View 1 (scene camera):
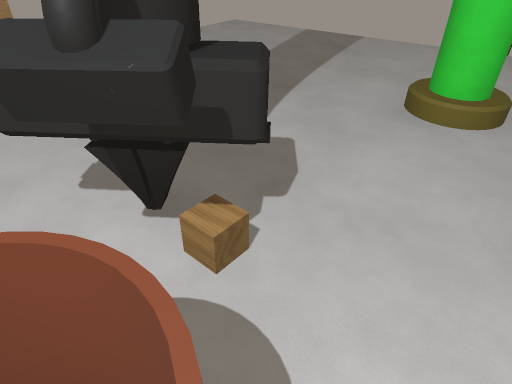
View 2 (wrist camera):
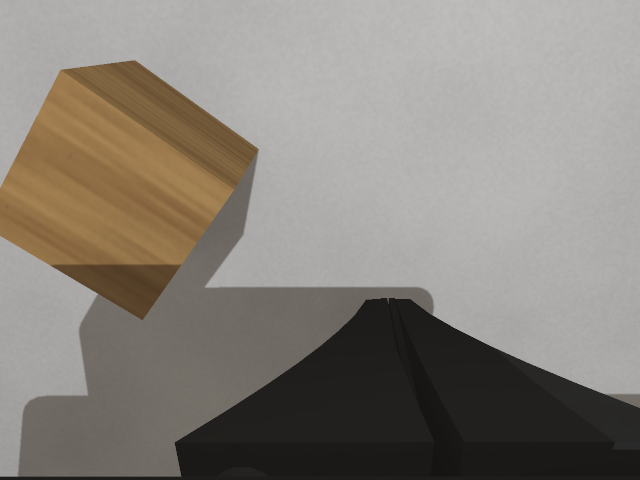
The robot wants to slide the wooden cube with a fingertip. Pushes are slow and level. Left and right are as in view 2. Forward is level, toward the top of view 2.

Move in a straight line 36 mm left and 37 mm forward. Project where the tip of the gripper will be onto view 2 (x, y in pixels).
(164, 122)

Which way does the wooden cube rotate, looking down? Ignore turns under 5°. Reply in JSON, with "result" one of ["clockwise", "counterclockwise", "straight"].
{"result": "counterclockwise"}

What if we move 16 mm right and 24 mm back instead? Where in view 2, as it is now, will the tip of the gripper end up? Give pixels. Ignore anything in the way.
(459, 430)
